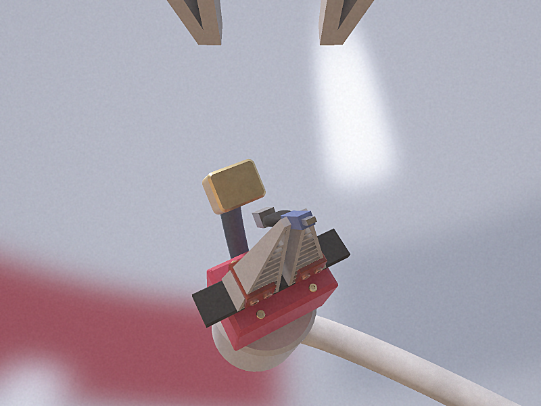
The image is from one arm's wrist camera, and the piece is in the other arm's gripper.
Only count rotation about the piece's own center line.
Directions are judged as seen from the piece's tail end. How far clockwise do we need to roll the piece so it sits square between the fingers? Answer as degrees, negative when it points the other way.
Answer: 0.4
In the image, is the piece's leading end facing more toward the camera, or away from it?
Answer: Toward
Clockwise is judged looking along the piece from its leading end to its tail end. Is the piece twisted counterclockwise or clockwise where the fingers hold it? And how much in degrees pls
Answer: Clockwise, 0.4°
